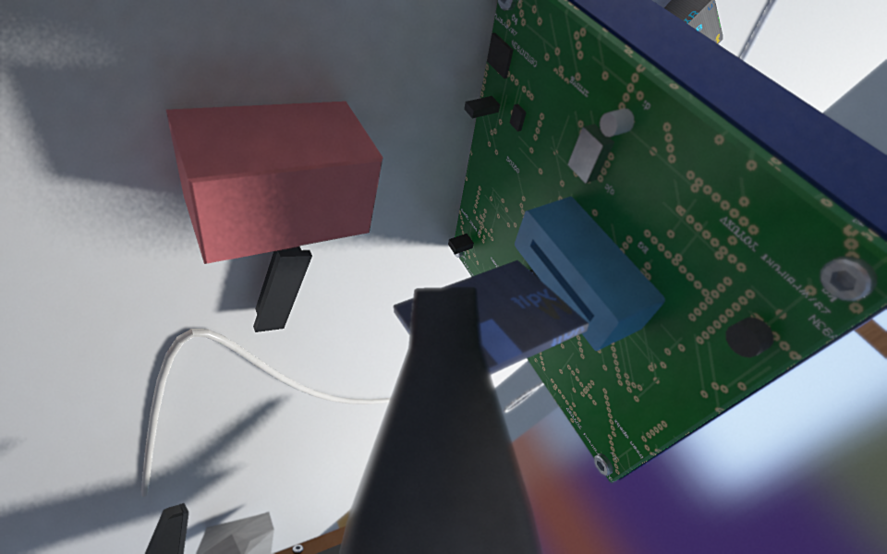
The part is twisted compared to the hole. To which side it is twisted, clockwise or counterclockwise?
Counterclockwise
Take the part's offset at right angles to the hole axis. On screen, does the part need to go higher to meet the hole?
Yes
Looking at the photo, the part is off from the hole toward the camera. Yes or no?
Yes
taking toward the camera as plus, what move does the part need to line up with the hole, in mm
-7.5 mm
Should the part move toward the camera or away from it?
away
